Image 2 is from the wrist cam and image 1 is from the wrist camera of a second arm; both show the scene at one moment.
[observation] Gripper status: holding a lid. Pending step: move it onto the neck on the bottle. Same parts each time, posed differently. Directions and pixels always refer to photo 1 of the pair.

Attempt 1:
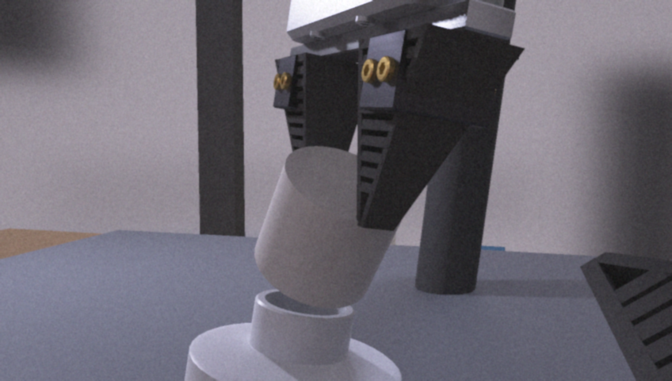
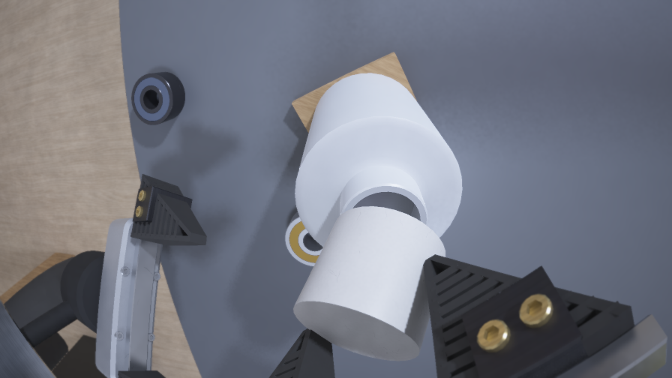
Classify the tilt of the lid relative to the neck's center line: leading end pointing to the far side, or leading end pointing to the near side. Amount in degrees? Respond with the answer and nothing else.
27° to the far side

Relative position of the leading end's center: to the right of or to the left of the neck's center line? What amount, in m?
0.0003 m right

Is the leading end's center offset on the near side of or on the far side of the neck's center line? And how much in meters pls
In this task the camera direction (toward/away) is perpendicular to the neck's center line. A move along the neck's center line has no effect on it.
0.0003 m to the far side
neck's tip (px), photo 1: (305, 302)
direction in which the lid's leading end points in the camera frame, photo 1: [-0.33, 0.80, 0.50]

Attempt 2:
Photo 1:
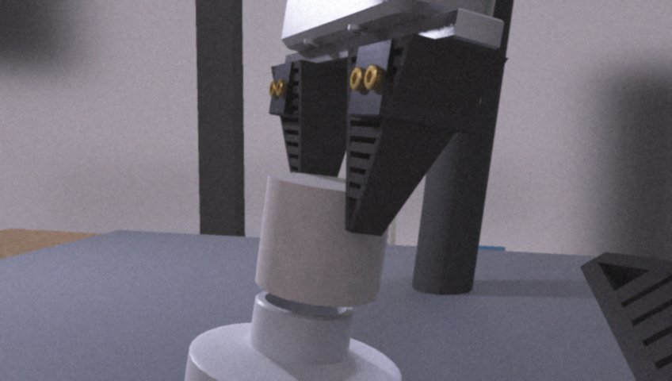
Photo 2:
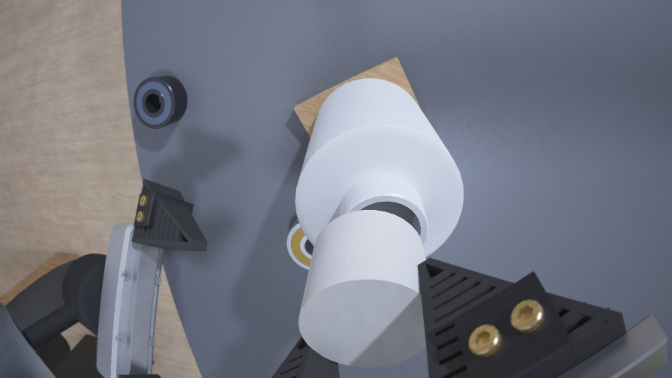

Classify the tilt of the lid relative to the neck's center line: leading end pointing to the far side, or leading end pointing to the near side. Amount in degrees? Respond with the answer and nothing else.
2° to the far side

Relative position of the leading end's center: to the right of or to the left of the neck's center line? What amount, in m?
0.0027 m right

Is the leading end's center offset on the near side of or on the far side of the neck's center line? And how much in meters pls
0.0065 m to the near side
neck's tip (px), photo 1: (305, 302)
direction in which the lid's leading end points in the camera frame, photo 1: [-0.14, 0.98, 0.11]

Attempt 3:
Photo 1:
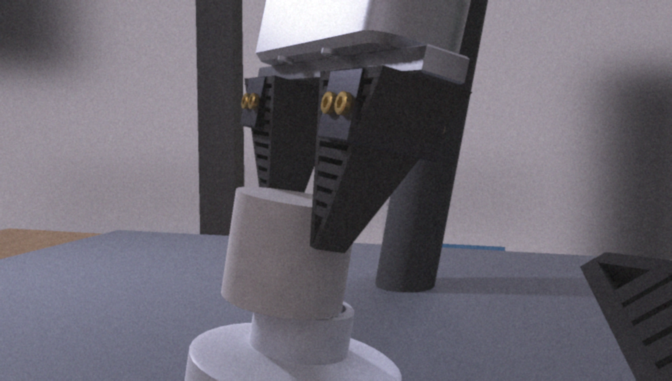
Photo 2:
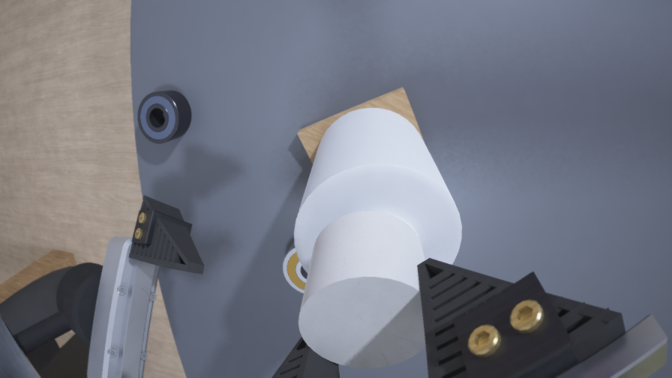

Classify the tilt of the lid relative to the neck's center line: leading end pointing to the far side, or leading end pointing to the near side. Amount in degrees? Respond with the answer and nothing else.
1° to the far side

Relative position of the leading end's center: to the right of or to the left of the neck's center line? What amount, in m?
0.0071 m left

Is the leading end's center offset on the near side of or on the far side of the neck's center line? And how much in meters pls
0.0027 m to the near side
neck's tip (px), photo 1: (305, 302)
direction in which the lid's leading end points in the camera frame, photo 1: [-0.16, 0.98, 0.09]

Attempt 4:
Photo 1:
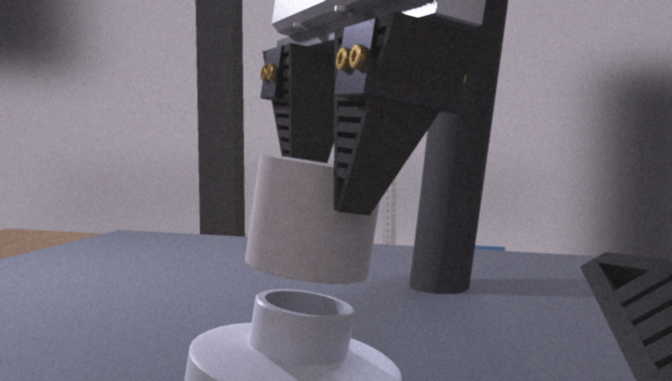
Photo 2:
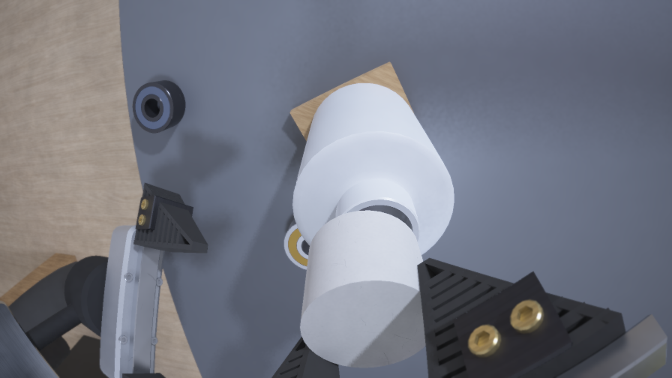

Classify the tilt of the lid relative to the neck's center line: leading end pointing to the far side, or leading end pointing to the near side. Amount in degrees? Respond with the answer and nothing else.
1° to the near side

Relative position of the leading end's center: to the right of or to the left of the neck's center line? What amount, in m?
0.0013 m left

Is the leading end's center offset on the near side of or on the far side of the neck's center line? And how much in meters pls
0.0053 m to the near side
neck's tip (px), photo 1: (305, 302)
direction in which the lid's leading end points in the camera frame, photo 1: [-0.15, 0.99, 0.06]

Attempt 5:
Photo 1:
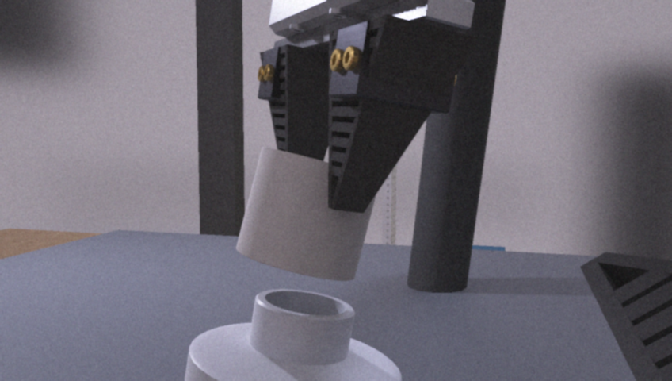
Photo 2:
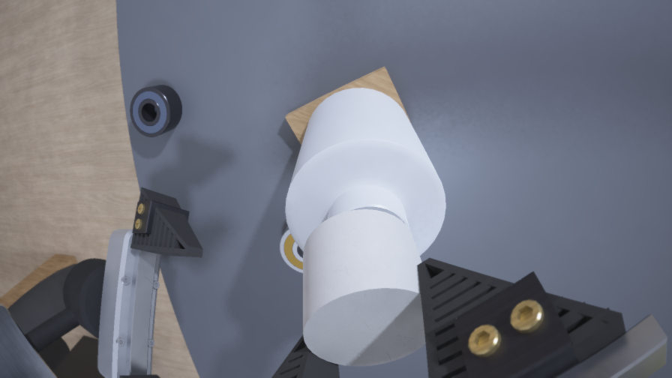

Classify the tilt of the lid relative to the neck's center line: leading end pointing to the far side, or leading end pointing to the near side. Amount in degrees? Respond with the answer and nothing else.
3° to the near side

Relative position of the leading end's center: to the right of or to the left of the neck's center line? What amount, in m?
0.0048 m left

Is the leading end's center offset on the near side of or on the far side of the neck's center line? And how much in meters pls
0.0023 m to the near side
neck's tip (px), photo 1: (305, 302)
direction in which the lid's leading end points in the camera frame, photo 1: [-0.25, 0.97, 0.01]

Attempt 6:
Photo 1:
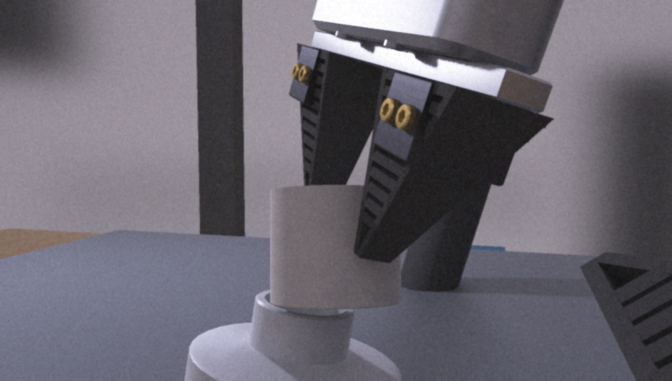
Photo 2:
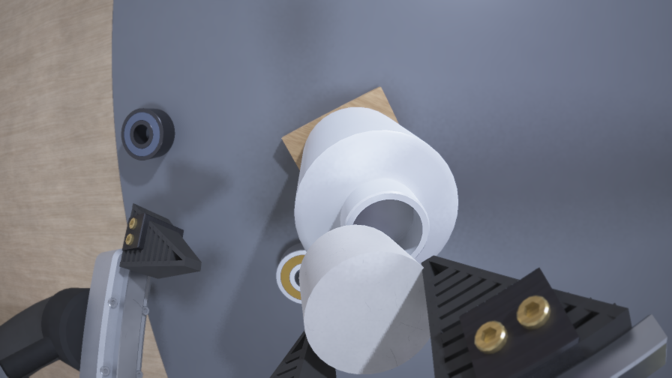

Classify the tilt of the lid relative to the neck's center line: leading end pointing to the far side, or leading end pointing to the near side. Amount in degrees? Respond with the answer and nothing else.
9° to the near side

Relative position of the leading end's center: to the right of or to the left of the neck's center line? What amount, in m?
0.0086 m right

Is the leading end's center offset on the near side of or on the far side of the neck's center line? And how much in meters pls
0.0154 m to the near side
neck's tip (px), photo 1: (305, 302)
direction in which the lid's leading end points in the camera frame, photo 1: [0.01, 1.00, -0.07]
